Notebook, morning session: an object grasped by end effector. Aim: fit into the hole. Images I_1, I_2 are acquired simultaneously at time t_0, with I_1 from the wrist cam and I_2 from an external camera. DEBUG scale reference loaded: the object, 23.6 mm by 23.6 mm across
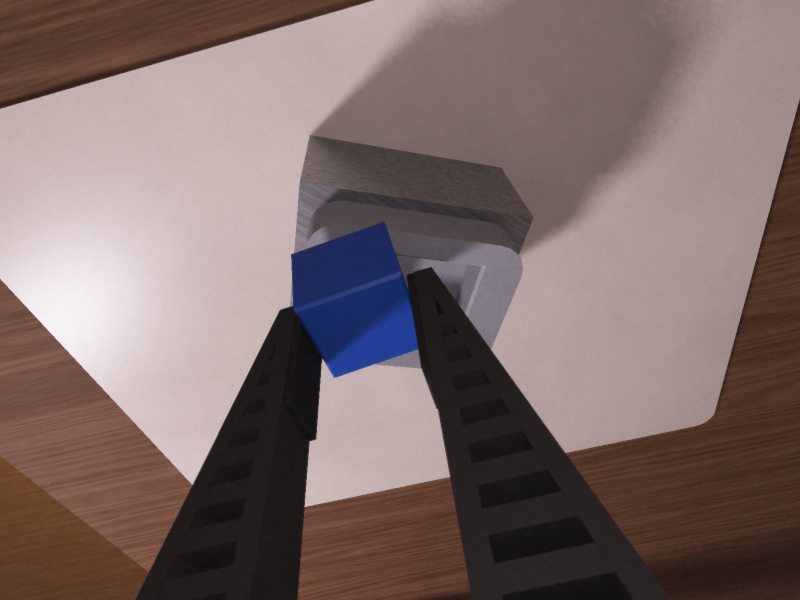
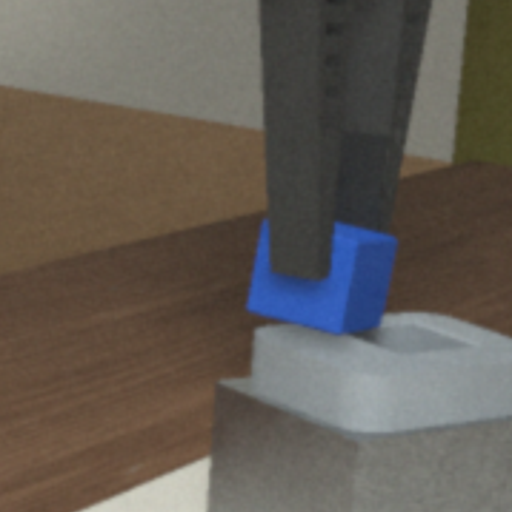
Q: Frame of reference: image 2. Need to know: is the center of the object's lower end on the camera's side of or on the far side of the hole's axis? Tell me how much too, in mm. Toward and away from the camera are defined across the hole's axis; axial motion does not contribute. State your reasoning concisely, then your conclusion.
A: Image 2: leading end at (314, 320), hole at (408, 336)
Image 1: leading end at (353, 273), hole at (427, 298)
Let g be the gap along the axis, d the offset away from image 2's camera, and s the offset to the right in image 2
s ≈ -22.0 mm
In image 2 it looks 1.8 mm out along the axis: 0.97 g + 0.23 d = 1.8
In image 1 it looks -17.1 mm across the axis (right is positive): 0.89 d + 0.46 s = -17.1
Solving: g = 3.7 mm, d = -7.8 mm
Final answer: camera's side, 7.8 mm

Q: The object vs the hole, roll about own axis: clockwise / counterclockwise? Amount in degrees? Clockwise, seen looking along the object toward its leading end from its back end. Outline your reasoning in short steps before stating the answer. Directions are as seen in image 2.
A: Across its leading end, its midline runs from (271, 309) to (357, 331)
Matched to the hole, that would run from (285, 308) to (344, 332)
So it's rolled about 27° counterclockwise
Final answer: counterclockwise, 27°

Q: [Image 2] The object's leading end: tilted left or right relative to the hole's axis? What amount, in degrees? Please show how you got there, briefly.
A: Leading end at (314, 320)
10 mm back along its center line: (322, 278)
If it were straight, that would be at (317, 278)
The difference has a component of 4.5 px right
At about 4.37 px/mm, that's 4.5 / 4.37 = 1.0 mm
Its back end leans asin(1.0 / 10) = 6° that way, so its leading end points left
Final answer: left, 6°

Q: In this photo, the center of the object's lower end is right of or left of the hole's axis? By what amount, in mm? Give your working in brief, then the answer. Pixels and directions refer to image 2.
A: Leading end at (314, 320), hole at (408, 336)
Gap along the axis ≈ 3.8 mm
Pushed straight in, it lands at (313, 336)
Its miss has a component of 94.6 px left
Scale that way ≈ 4.3 px/mm
Offset = 94.6 / 4.3 = 22.0 mm
Final answer: left, 22.0 mm

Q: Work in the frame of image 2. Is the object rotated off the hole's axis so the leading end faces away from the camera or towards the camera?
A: towards

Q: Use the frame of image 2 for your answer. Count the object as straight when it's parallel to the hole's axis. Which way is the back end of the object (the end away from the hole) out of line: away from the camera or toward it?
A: Away from the camera
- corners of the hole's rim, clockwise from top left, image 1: (392, 256), (482, 267), (458, 336), (376, 327)
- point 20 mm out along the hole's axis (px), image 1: (437, 347)
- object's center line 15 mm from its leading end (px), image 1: (361, 310)
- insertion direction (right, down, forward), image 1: [-0.08, -0.60, 0.79]
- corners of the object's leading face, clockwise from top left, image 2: (250, 312), (291, 305), (376, 328), (338, 335)
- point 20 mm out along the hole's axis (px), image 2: (415, 253)
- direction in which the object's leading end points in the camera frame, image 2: [-0.20, 0.95, 0.23]
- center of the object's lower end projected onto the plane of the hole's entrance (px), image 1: (353, 265)

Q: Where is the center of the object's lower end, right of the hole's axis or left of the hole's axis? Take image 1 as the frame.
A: left
